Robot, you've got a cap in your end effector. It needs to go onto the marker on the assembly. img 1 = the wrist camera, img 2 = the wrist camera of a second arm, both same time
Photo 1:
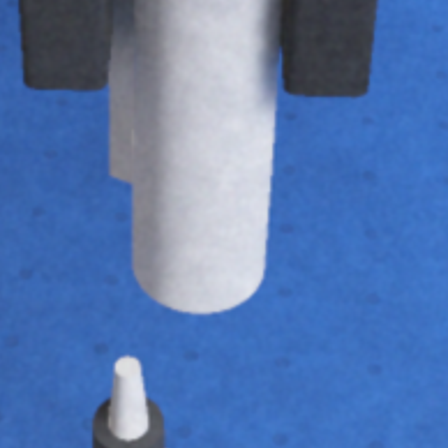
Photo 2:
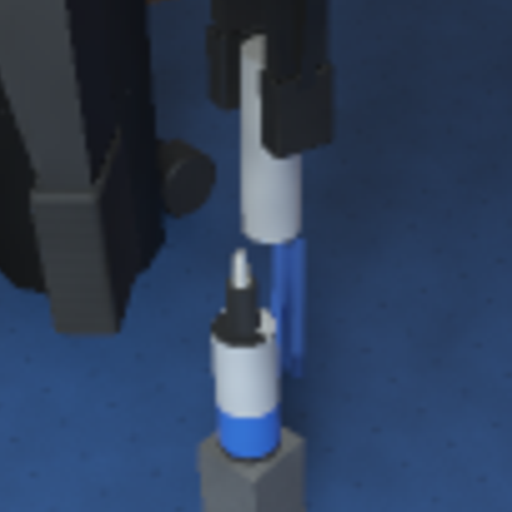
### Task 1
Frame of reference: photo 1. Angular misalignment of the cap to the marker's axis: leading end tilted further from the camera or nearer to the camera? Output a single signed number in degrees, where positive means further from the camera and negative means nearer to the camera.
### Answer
-1
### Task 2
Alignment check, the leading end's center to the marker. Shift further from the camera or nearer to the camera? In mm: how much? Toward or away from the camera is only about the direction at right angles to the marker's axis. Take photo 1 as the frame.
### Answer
nearer, 4 mm
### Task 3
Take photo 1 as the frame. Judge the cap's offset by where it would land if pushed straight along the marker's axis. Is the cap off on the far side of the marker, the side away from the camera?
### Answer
Yes
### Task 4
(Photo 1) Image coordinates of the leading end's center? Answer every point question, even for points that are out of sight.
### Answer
x=198, y=265
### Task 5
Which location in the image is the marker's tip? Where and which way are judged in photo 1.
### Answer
x=127, y=367
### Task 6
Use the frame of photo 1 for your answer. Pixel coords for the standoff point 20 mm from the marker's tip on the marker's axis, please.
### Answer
x=125, y=216
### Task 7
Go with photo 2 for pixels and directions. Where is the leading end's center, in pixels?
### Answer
x=271, y=226
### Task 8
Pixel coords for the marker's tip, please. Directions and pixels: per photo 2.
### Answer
x=240, y=253
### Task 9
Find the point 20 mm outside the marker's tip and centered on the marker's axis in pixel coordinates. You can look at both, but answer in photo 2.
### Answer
x=236, y=177
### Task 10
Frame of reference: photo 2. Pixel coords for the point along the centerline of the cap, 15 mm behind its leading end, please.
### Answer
x=271, y=167
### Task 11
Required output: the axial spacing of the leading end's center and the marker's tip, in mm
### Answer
9 mm
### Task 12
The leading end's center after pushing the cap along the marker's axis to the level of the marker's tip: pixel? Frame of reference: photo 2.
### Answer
x=272, y=262
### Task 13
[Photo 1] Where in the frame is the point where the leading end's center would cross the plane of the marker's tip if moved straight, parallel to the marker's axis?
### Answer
x=196, y=332
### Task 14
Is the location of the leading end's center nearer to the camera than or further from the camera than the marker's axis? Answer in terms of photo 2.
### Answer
nearer
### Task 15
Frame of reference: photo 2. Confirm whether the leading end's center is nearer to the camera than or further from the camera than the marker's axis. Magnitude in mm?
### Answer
nearer, 4 mm
